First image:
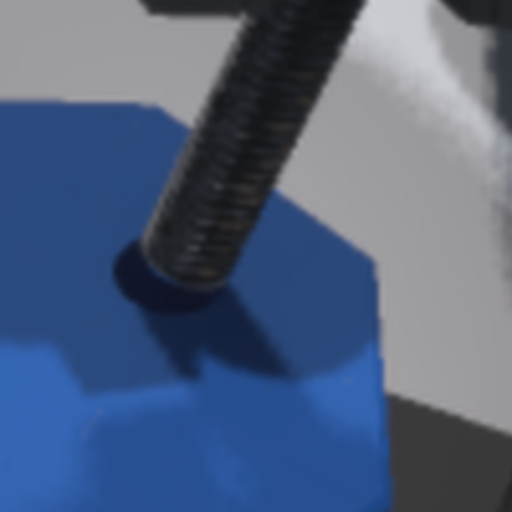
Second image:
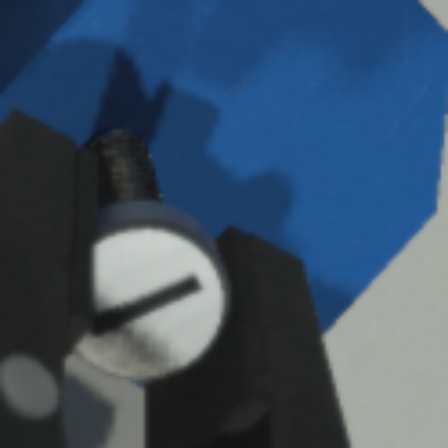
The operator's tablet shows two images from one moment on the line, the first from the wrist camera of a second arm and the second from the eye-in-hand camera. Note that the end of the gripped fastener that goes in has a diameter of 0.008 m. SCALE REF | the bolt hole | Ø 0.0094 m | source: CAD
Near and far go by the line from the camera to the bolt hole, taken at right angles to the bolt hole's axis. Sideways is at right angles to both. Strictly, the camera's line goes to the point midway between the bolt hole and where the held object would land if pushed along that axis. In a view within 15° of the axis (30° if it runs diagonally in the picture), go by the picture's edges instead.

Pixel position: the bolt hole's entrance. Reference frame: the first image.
[170, 272]
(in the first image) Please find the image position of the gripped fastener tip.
[184, 259]
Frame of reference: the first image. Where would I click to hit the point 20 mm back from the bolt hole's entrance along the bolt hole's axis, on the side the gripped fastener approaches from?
[180, 89]
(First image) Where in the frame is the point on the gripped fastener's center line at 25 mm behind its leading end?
[300, 18]
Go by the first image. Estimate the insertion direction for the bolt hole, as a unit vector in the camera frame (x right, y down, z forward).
[0.01, 0.76, 0.65]
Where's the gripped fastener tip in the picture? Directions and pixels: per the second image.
[118, 161]
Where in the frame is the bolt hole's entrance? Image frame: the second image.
[111, 163]
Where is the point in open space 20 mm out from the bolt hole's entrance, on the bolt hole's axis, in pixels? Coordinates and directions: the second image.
[175, 240]
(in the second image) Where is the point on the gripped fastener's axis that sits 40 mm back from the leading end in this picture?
[142, 298]
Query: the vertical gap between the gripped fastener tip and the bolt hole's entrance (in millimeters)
2.5 mm
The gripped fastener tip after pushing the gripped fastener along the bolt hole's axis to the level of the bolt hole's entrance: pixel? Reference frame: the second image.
[110, 153]
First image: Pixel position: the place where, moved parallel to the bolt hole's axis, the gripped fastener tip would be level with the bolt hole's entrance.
[183, 281]
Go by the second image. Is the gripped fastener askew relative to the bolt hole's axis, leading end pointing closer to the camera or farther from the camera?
Farther
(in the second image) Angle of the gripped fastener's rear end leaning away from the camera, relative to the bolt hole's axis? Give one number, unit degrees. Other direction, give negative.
-17
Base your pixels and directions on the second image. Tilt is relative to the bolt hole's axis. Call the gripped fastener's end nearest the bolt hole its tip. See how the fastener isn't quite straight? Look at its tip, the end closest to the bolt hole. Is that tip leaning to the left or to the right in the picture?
Right
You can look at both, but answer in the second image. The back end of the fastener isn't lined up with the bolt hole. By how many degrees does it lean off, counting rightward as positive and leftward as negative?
-9°
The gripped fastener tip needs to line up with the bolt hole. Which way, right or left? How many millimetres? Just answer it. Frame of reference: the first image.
Left, 1.0 mm
